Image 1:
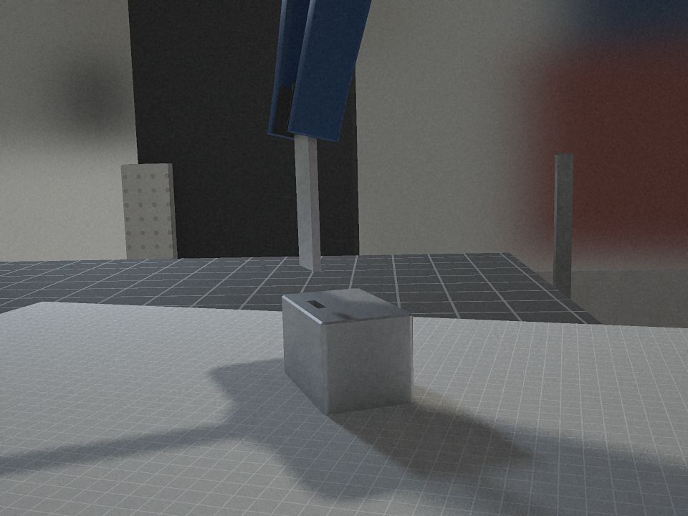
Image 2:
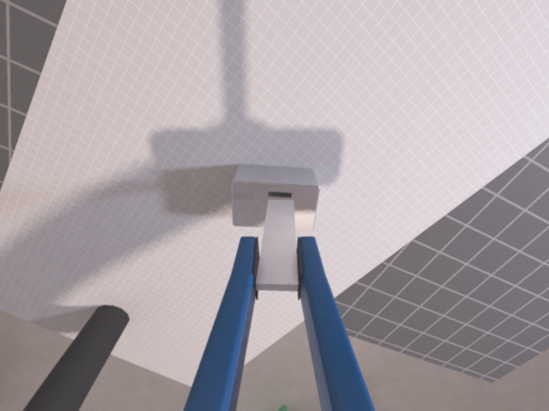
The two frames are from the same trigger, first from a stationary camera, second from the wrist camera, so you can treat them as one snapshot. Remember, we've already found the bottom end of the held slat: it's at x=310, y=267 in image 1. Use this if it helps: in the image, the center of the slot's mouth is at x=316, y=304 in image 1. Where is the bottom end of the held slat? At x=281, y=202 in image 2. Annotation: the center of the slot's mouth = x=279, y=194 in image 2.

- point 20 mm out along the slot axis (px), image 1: x=315, y=262
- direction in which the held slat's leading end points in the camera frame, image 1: [0.03, 0.98, 0.18]
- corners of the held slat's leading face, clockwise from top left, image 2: x=268, y=199, x=293, y=200, x=293, y=204, x=268, y=204
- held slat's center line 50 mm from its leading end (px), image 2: x=279, y=241
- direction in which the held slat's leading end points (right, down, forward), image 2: [0.04, -0.46, 0.89]
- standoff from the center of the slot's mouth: 17.5 mm
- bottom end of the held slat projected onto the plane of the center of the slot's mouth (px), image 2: x=280, y=192
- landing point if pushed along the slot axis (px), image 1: x=311, y=304
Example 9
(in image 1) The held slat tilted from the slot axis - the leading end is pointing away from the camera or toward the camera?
away
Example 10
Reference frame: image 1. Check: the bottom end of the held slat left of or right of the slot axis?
left
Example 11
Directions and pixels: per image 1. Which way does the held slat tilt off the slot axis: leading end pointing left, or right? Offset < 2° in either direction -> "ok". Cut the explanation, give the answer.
ok
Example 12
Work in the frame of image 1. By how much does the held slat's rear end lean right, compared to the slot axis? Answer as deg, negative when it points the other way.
0
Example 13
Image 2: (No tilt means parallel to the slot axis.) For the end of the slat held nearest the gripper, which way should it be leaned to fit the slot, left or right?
right
